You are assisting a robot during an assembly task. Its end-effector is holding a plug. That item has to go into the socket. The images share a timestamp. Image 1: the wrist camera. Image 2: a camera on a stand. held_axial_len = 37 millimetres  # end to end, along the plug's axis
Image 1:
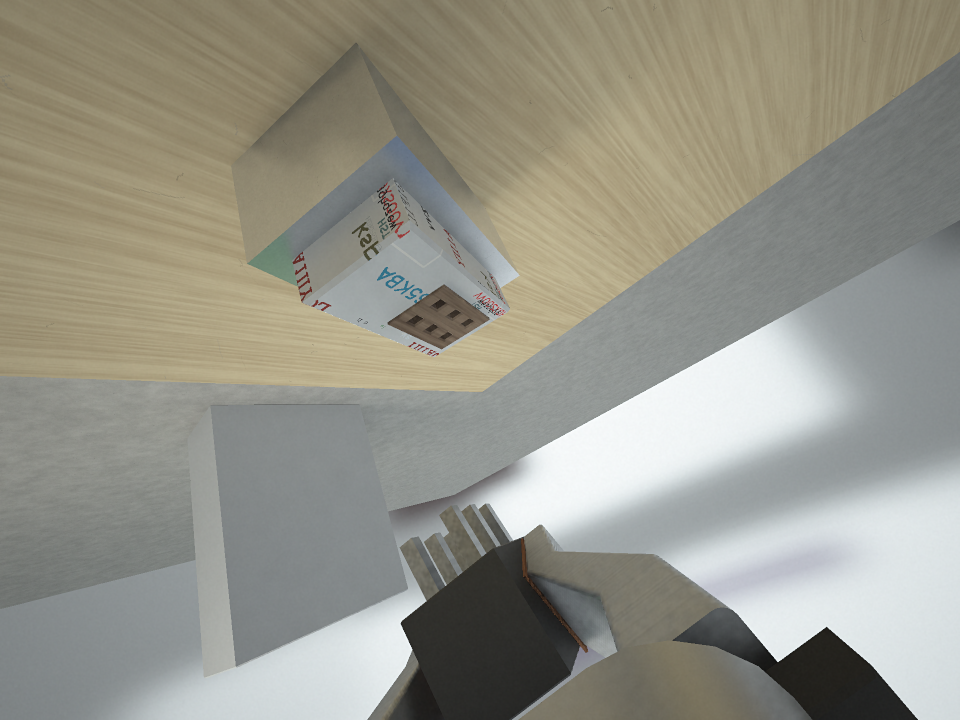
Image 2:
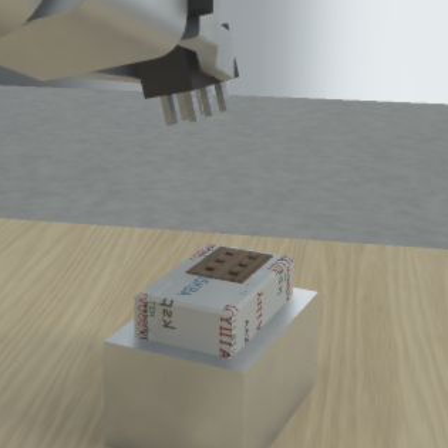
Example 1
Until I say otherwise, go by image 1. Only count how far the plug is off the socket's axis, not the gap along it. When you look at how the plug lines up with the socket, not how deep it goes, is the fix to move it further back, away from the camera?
Yes
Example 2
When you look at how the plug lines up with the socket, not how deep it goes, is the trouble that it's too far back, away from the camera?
No
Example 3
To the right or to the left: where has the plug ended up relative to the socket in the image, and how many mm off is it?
To the left, 20.0 mm
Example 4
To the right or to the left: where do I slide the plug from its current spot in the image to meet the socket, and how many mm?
To the right, 20.0 mm
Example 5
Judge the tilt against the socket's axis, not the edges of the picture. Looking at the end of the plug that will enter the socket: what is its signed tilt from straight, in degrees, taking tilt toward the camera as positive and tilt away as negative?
-5.9°
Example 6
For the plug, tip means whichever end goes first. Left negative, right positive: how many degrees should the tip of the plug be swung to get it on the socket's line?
13.1°
